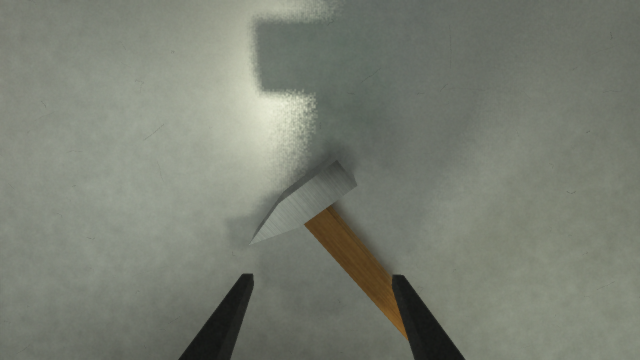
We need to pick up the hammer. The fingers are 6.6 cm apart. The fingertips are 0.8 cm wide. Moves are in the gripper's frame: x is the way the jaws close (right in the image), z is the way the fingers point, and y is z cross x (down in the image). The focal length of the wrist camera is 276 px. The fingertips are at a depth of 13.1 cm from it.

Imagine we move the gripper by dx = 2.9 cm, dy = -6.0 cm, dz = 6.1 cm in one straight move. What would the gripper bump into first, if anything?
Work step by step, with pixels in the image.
Path of the gripper's tip: (322, 279) to (369, 133)
Height above the table: 8.9 cm to 2.8 cm
Nothing is in the way.
Answer: Nothing

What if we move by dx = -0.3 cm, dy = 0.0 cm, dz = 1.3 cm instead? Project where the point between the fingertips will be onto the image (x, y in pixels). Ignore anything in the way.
(316, 261)

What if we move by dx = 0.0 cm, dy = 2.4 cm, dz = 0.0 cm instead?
(322, 319)

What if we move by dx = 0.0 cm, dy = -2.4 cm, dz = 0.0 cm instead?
(322, 234)

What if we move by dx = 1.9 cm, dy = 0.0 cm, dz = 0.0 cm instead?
(362, 280)
